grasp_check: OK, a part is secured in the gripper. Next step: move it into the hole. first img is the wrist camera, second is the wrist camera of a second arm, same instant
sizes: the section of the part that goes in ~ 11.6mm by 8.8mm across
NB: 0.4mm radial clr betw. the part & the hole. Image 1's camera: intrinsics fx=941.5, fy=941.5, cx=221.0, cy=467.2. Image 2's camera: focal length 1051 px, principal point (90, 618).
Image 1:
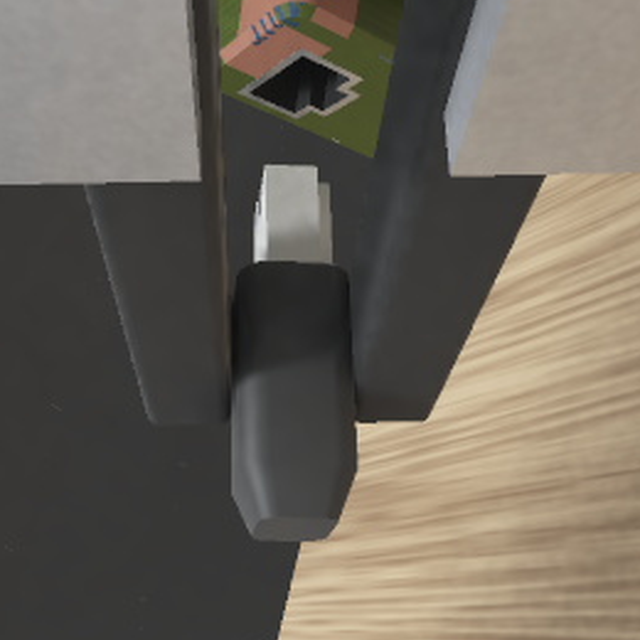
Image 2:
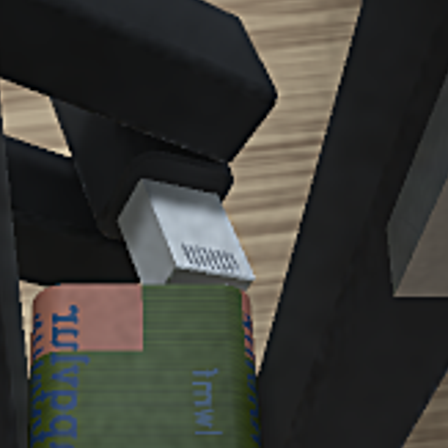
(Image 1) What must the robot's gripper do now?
Swing the part's rear end 8.7° left and 12.8° to the far side, pivoting on its leading end. Roll it 26.2° clockwise, as seen from its rear end. Shift the part 8 mm to the near side. Then guide it straight in.
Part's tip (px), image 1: (284, 191)
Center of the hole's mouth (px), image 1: (298, 85)
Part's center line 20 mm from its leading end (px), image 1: (288, 327)
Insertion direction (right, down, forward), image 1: [0.15, -0.98, 0.10]
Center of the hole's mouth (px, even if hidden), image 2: (154, 342)
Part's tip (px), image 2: (203, 293)
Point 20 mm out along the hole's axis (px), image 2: (150, 210)
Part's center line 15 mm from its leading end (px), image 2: (166, 206)
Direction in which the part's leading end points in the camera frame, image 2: [0.27, 0.87, -0.42]
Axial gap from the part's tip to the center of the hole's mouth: 11 mm
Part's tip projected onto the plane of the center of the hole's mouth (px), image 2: (207, 364)
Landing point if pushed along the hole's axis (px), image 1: (296, 115)
